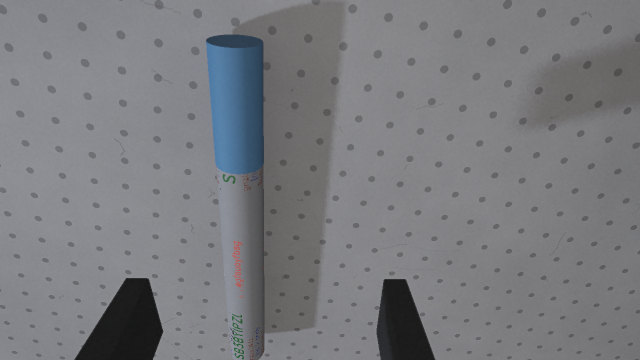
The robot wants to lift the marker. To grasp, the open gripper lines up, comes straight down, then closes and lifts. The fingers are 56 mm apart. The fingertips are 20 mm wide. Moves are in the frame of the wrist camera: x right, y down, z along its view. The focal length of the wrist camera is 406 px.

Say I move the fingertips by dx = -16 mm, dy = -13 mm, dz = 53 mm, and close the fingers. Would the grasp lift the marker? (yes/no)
yes

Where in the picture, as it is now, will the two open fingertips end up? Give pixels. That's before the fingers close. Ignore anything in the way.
(171, 229) and (318, 230)

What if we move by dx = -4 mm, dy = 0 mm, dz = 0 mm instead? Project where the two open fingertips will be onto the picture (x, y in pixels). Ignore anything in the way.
(141, 306) and (364, 307)

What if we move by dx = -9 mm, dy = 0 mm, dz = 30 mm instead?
(166, 277) and (338, 278)
